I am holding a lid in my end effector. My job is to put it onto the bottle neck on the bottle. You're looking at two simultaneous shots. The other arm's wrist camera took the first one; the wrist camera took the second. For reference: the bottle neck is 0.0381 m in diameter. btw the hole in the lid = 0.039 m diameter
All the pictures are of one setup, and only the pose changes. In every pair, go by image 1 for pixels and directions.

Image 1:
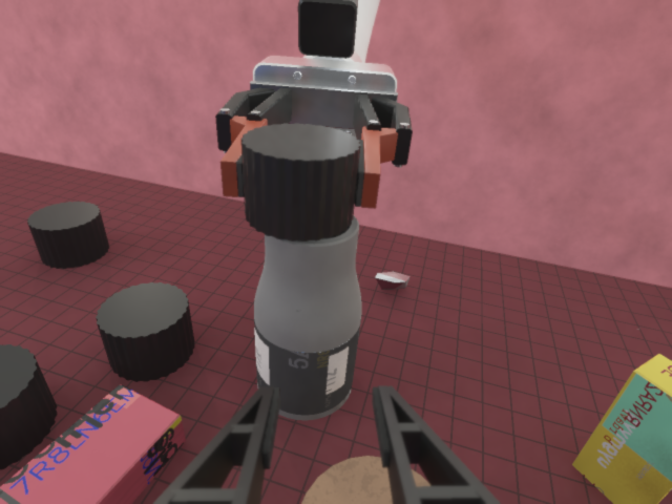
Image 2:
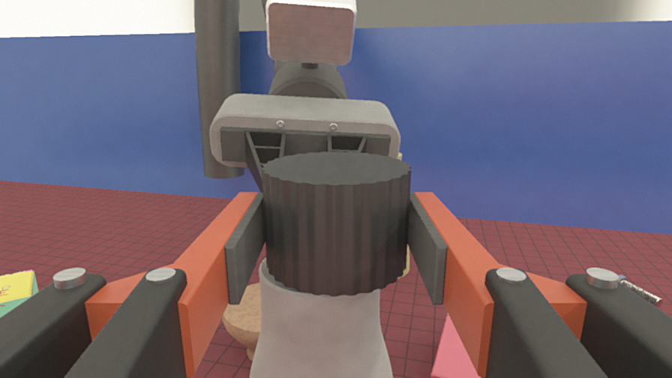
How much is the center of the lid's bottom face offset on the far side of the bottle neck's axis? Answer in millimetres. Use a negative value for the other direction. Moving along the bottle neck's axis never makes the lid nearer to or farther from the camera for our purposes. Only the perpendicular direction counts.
1.6

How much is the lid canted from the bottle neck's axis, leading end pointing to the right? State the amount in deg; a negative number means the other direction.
0

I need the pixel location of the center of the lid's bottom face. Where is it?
(299, 214)

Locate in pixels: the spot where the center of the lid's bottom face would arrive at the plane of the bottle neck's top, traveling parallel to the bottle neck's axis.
(299, 217)

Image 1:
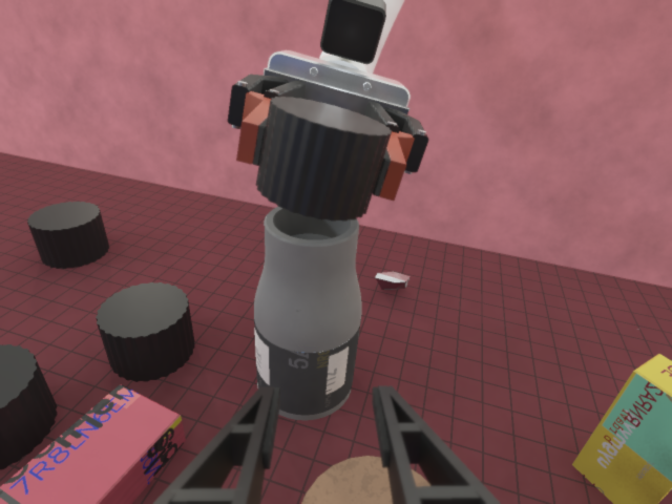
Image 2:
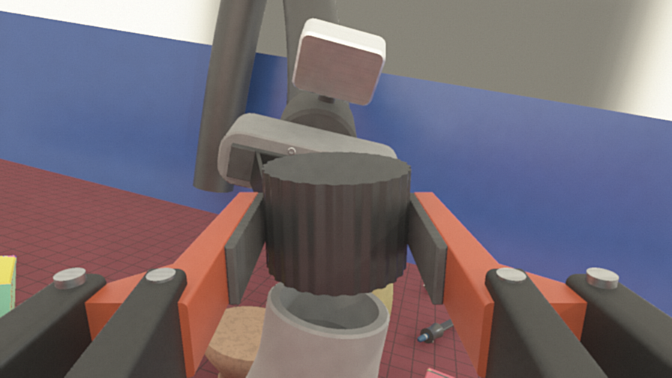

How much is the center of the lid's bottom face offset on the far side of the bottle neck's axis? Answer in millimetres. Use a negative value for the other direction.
-3.1

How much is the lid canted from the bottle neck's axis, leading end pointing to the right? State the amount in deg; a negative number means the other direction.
-11

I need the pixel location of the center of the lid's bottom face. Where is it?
(312, 194)

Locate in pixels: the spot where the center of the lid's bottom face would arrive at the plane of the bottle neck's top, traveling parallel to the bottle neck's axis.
(311, 223)

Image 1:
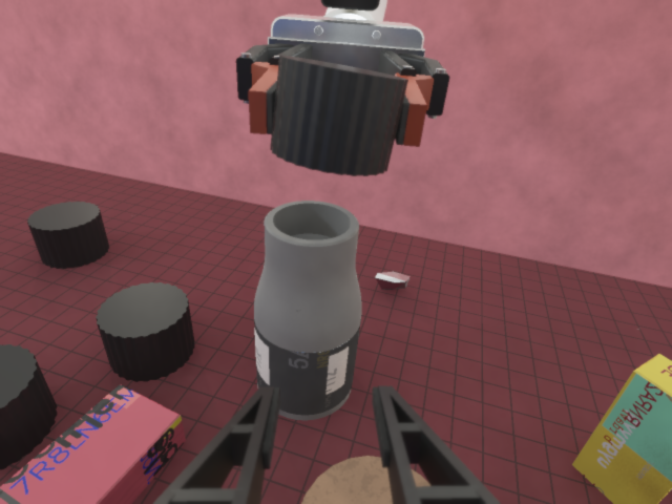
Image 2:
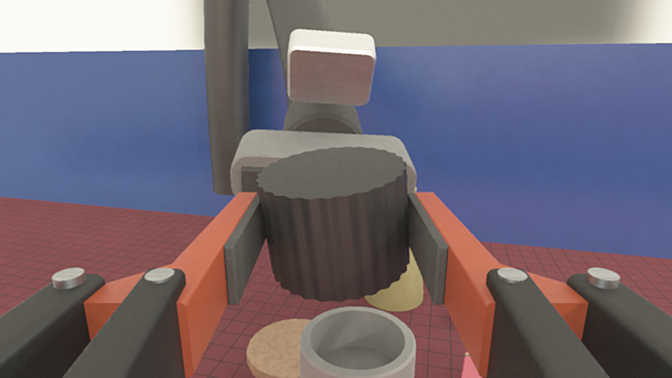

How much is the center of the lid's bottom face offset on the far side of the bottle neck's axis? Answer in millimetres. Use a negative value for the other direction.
-2.0

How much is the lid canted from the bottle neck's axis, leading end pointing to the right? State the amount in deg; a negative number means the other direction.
-6

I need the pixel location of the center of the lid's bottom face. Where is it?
(329, 157)

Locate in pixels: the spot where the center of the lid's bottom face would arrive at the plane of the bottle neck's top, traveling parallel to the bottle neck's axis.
(325, 223)

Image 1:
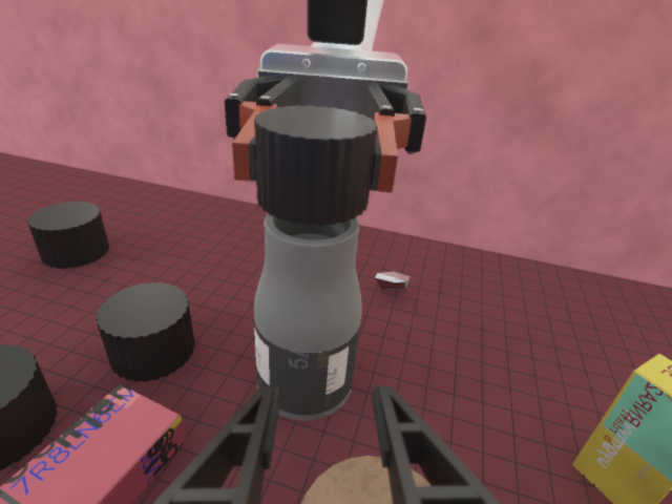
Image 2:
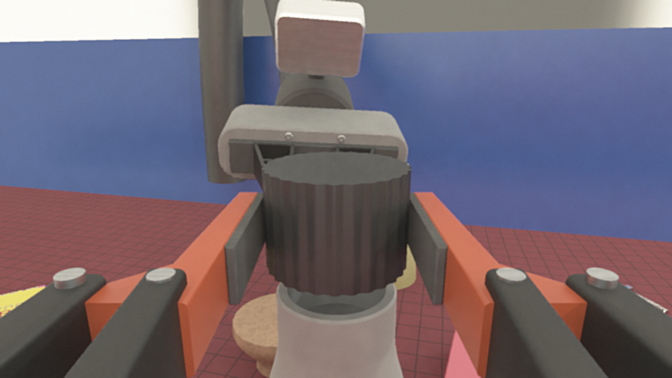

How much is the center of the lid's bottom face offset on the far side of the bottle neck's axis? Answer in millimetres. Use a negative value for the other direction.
0.0

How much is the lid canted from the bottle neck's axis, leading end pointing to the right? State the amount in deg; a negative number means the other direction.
0

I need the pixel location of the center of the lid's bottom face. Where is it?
(313, 199)

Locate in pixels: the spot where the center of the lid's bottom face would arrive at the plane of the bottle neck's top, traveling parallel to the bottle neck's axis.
(312, 220)

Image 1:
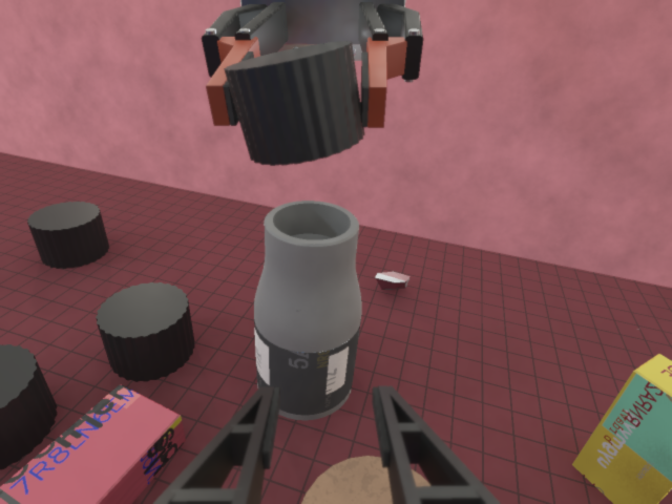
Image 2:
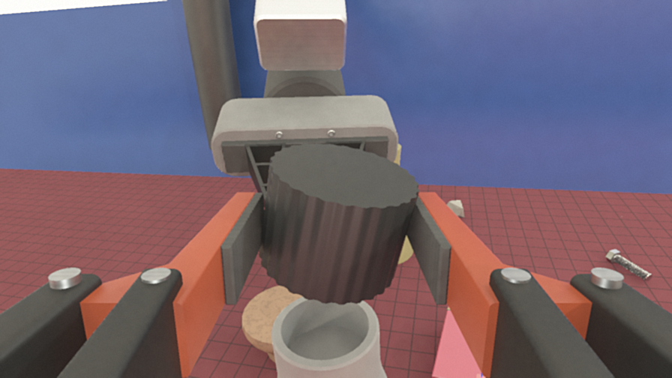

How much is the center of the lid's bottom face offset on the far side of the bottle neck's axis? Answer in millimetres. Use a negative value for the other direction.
3.0

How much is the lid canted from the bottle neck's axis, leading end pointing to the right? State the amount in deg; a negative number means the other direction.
14

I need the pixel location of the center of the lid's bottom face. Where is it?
(306, 143)

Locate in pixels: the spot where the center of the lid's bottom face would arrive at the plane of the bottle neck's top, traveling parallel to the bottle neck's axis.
(304, 216)
